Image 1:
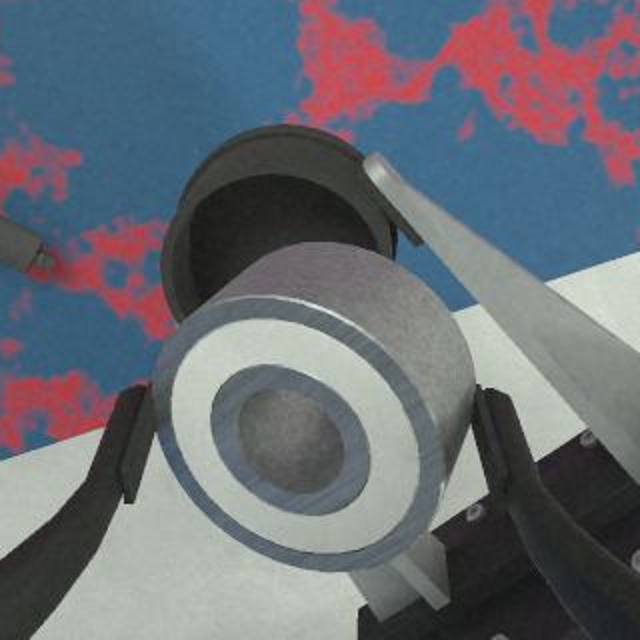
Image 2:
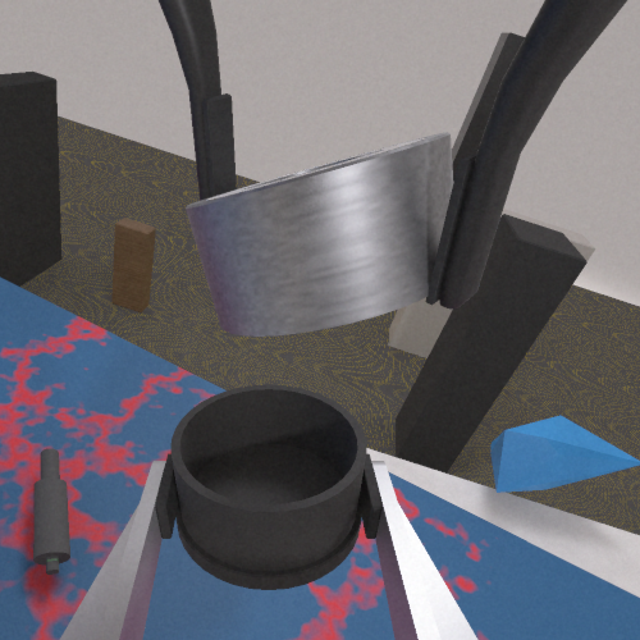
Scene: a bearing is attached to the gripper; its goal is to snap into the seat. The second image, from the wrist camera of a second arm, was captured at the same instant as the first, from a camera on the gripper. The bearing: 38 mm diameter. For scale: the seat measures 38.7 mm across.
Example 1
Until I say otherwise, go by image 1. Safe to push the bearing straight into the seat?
No. Swing the bearing's rear end 18° right and 3° to the near side, pivoting on its leading end. Shift the bearing 11.9 mm left and 3.6 mm to the far side. Then push it straight in.
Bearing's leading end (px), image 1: [338, 370]
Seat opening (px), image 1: [276, 276]
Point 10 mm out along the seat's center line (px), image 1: [270, 300]
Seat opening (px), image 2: [268, 439]
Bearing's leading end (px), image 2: [333, 292]
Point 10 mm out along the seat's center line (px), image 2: [268, 402]
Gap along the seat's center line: 36.4 mm
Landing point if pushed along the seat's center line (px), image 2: [318, 460]
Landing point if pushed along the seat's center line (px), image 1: [344, 268]

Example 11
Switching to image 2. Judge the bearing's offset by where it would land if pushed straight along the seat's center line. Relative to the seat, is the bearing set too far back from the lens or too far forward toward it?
Too far forward toward the lens, 6.1 mm.

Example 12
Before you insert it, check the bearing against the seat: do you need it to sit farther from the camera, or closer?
Farther
